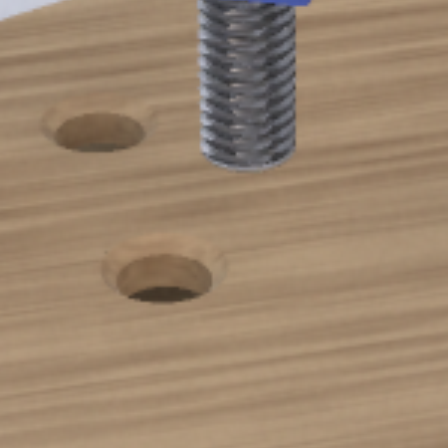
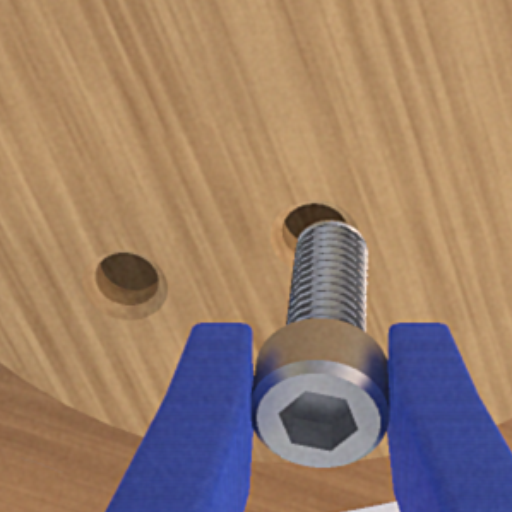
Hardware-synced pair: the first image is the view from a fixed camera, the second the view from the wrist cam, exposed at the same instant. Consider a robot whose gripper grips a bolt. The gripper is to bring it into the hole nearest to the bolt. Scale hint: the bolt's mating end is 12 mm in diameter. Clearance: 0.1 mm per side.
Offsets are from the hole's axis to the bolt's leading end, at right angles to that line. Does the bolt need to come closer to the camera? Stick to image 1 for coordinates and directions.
No.
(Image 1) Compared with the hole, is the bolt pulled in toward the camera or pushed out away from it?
Pulled in
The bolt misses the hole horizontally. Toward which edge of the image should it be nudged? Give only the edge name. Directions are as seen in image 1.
left
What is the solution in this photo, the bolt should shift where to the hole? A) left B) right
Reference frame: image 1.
A
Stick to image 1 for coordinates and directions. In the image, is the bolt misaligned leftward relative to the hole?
No
